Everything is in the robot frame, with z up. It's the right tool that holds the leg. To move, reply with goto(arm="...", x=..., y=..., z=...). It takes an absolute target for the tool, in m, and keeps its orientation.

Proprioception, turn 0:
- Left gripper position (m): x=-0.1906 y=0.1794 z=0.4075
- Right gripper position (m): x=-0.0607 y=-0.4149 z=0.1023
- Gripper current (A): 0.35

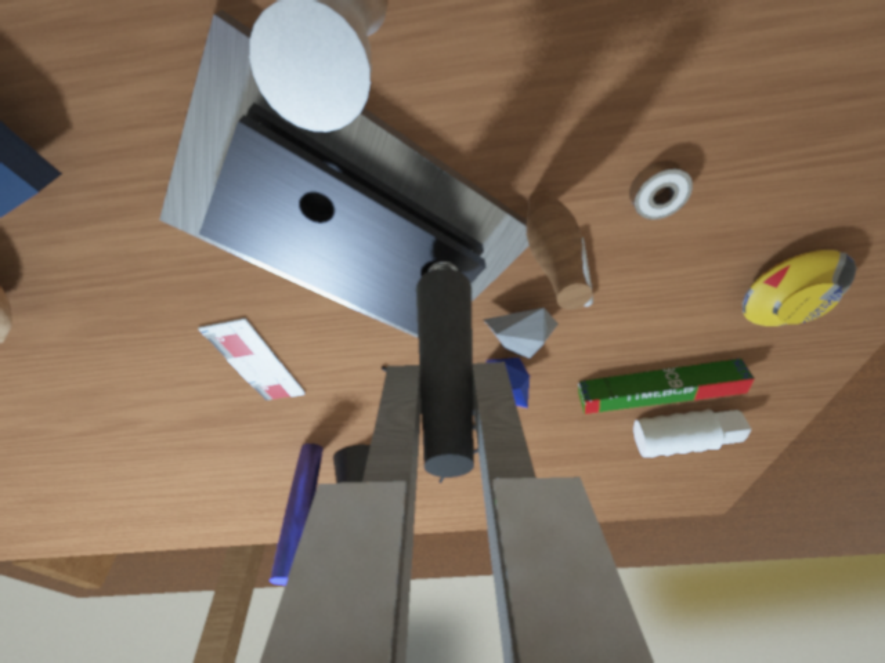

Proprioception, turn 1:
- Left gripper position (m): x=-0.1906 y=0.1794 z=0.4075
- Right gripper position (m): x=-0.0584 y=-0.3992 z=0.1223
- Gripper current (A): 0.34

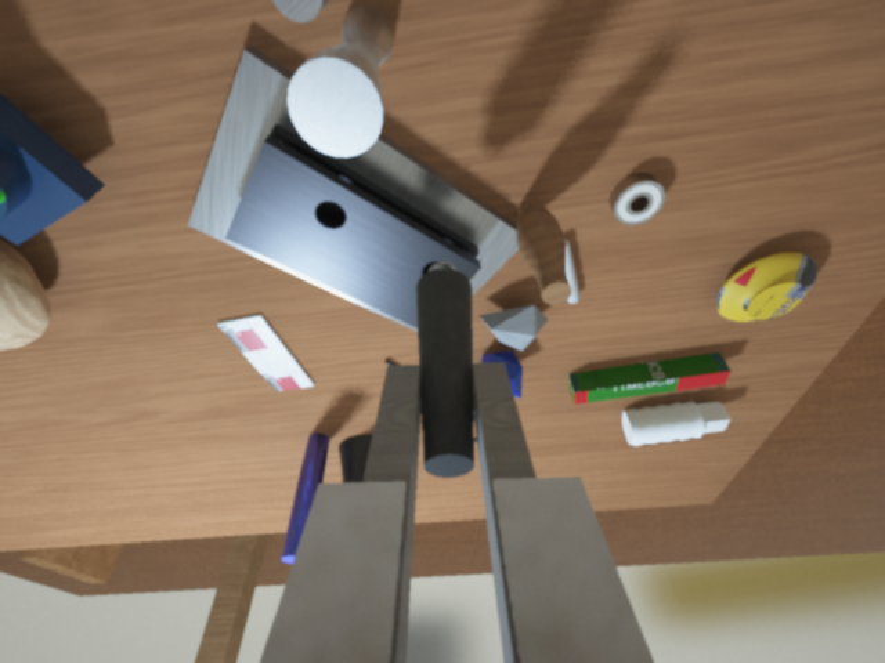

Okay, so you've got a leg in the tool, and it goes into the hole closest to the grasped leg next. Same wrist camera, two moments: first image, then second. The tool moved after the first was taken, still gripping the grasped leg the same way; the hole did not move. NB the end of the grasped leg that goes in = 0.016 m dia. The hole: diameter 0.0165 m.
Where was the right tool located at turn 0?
x=-0.0607 y=-0.4149 z=0.1023
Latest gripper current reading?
0.34 A
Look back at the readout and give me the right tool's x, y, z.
x=-0.0584 y=-0.3992 z=0.1223
